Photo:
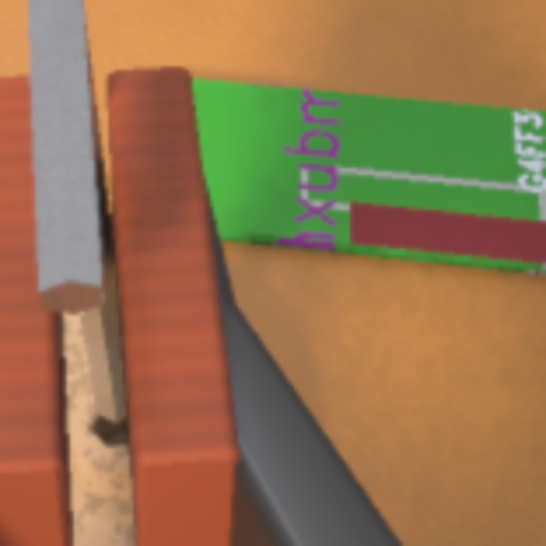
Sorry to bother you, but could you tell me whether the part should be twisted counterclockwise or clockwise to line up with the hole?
Clockwise

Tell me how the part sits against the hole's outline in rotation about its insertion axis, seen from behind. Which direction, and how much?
Counterclockwise, 22 degrees

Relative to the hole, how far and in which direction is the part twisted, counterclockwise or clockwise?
It's twisted 22° counterclockwise.

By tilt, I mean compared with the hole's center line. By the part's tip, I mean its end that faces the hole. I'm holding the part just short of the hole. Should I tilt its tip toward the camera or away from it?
Toward the camera.

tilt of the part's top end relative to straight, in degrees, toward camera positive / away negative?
+10°

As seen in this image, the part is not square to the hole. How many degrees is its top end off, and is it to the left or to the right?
3 degrees, to the left

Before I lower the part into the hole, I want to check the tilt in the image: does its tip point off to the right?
Yes
